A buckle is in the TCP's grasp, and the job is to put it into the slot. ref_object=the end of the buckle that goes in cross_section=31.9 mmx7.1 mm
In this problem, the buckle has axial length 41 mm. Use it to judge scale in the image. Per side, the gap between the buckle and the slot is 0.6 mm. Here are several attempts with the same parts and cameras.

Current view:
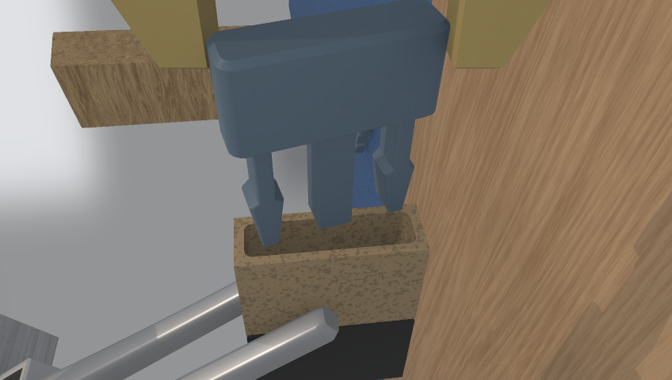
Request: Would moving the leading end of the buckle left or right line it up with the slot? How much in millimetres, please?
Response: right, 0.1 mm

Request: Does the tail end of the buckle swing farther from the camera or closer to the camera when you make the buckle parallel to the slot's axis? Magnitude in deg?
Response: 0°

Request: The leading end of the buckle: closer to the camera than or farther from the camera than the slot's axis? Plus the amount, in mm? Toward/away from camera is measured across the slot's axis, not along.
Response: farther, 3.6 mm

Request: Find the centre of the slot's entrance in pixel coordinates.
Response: (329, 233)

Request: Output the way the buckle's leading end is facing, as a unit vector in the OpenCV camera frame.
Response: [-0.02, 0.70, 0.71]

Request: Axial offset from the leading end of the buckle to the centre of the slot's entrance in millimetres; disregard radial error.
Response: 1.5 mm

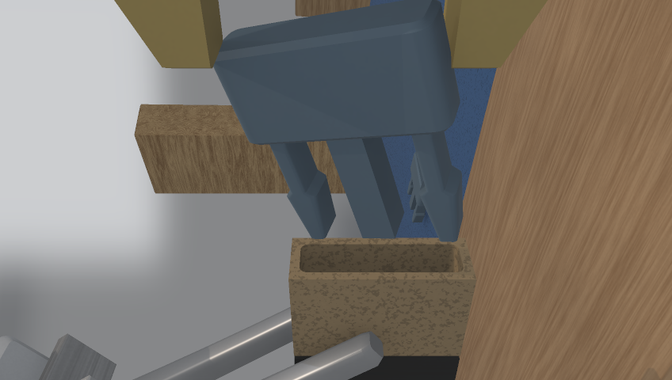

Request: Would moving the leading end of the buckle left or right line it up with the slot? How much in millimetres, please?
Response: left, 0.3 mm

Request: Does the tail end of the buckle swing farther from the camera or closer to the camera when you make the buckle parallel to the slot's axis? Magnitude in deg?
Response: farther, 2°

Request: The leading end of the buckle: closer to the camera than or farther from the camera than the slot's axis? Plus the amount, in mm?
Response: closer, 3.3 mm

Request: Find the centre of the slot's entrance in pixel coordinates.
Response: (380, 257)

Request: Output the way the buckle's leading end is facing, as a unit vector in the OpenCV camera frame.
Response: [0.30, 0.76, 0.58]

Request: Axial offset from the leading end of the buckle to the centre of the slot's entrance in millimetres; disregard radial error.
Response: 11.3 mm

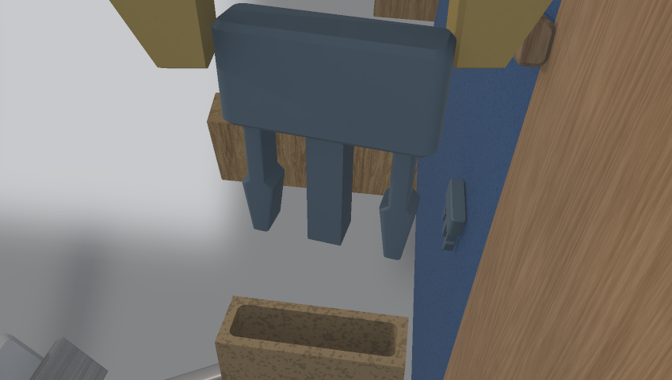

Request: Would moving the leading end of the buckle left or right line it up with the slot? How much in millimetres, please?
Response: left, 3.4 mm

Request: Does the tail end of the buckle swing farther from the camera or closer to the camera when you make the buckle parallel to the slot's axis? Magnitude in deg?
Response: farther, 1°

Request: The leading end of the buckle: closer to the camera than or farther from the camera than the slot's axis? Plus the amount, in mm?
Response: farther, 8.0 mm

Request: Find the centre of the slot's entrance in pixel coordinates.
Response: (313, 329)

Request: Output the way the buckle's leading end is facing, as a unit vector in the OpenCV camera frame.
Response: [-0.02, 0.79, 0.61]

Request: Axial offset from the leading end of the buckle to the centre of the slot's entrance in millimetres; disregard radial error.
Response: 18.7 mm
